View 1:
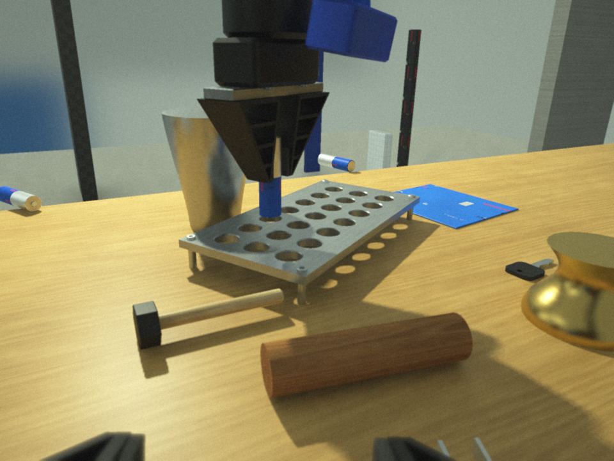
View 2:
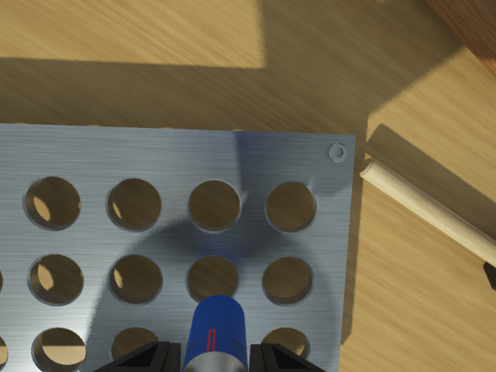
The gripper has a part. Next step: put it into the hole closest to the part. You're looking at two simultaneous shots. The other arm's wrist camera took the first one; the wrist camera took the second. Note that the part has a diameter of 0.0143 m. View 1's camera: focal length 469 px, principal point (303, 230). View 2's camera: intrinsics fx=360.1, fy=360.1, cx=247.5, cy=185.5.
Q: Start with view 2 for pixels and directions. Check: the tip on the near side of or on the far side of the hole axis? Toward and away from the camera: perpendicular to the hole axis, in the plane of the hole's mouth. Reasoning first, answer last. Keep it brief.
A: View 2: tip at (219, 318), hole at (212, 281)
View 1: tip at (270, 214), hole at (278, 235)
Let g be the gap along the axis, d the offset away from view 2's camera, and s the offset to the right in view 2
s ≈ 2.6 mm
In view 2 it looks 9.8 mm out along the axis: 0.39 g + 0.92 d - 0.03 s = 9.8
In view 1 it looks 13.3 mm out along the axis: 0.93 g + 0.22 d - 0.29 s = 13.3
Solving: g = 14.0 mm, d = 4.8 mm
Final answer: Far side
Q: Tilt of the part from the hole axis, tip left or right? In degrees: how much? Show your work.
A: Tip at (219, 318)
20 mm back along its center line: (215, 364)
If it were straight, that would be at (217, 363)
The difference has a component of 1.1 px left
At about 4.48 px/mm, that's 1.1 / 4.48 = 0.2 mm
Its rear end leans asin(0.2 / 20) = 1° that way, so its tip points right
Final answer: Right, 1 degree
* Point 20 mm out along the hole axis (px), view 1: (278, 206)
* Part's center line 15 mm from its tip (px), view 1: (270, 192)
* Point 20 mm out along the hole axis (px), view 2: (209, 312)
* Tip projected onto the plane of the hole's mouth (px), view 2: (220, 295)
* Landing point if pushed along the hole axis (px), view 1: (270, 234)
